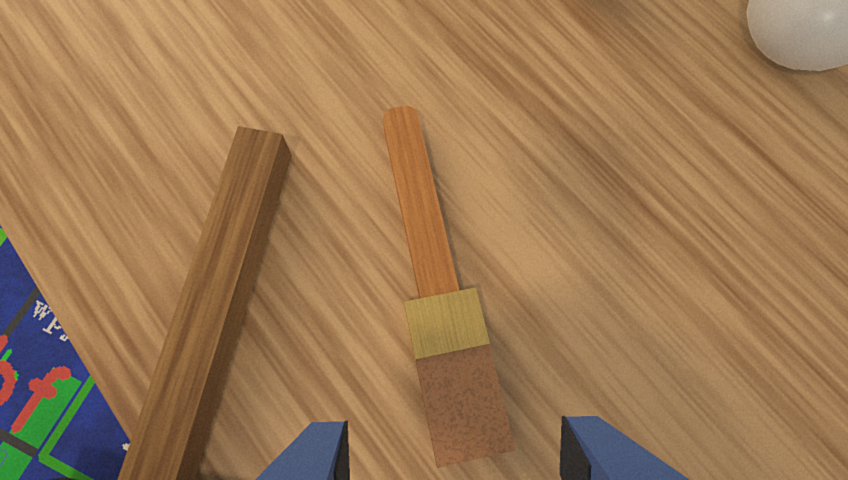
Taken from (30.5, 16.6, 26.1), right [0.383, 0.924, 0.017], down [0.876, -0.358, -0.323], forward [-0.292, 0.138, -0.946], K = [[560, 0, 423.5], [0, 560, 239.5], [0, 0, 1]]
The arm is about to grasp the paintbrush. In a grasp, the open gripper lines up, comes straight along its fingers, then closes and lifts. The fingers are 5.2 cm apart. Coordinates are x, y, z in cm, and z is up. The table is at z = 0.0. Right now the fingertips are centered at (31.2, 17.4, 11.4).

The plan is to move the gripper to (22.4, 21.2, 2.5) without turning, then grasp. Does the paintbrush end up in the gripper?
No.
